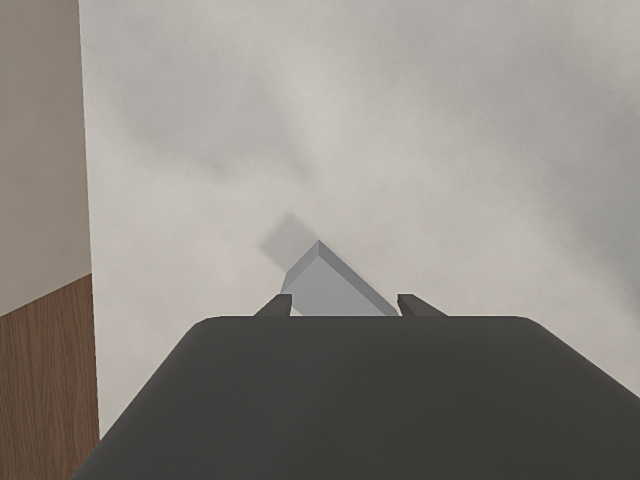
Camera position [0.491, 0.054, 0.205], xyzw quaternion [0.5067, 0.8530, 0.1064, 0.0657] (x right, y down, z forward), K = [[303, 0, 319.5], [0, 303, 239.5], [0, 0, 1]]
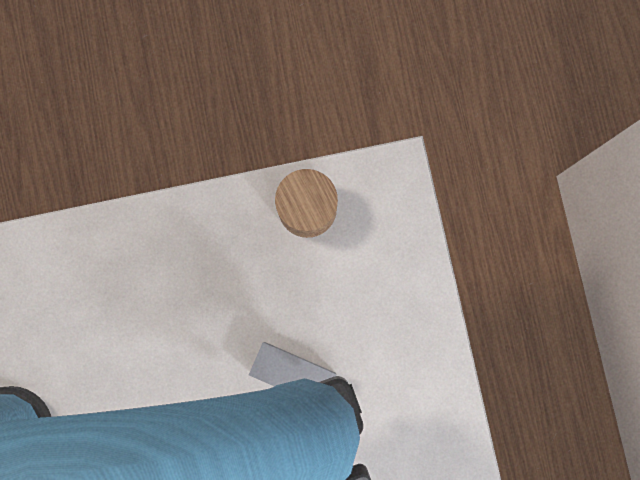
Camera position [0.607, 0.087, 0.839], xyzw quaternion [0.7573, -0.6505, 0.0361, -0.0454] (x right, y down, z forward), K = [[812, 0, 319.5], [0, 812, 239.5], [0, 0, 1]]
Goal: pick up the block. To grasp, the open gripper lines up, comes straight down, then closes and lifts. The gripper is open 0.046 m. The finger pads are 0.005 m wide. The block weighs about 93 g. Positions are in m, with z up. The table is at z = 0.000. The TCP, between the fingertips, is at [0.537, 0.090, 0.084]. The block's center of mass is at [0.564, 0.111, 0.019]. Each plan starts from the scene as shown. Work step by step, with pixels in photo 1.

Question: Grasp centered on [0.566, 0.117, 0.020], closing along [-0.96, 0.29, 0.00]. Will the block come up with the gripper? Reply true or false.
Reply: Open fingertips: [326, 331] and [375, 287]
Their height above the table: 0.020 m
Way in: clear.
The fingers overlap it by 0.018 m from their tips.
Width at the pads: 0.034 m
Once gripped, the pads press on it head-on.
Weight: about 93 g
Center of mass: [343, 303], 0.006 m horizontally from the middle of where it's gripped
The pads can hold that.
Answer: true

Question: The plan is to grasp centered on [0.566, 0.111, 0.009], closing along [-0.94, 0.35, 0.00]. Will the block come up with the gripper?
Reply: Open fingertips: [317, 318] and [367, 279]
Their height above the table: 0.009 m
Way in: clear.
The fingers overlap it by 0.029 m from their tips.
Width at the pads: 0.035 m
Once gripped, the pads press on it about 5° from head-on.
Weight: about 93 g
Center of mass: [343, 303], 0.001 m horizontally from the middle of where it's gripped
The pads can hold that.
Answer: Yes.

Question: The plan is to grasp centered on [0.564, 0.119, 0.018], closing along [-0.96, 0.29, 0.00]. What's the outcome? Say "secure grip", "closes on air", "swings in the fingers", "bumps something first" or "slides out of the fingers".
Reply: Open fingertips: [329, 328] and [379, 285]
Their height above the table: 0.018 m
Way in: clear.
The fingers overlap it by 0.020 m from their tips.
Width at the pads: 0.034 m
Once gripped, the pads press on it head-on.
Weight: about 93 g
Center of mass: [343, 303], 0.007 m horizontally from the middle of where it's gripped
The pads can hold that.
Answer: secure grip

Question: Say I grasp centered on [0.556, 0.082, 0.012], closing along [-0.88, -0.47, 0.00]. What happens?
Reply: Open fingertips: [311, 300] and [311, 236]
Their height above the table: 0.012 m
Way in: a finger hits the block at [313, 324].
Answer: A finger hits the block on the way in.
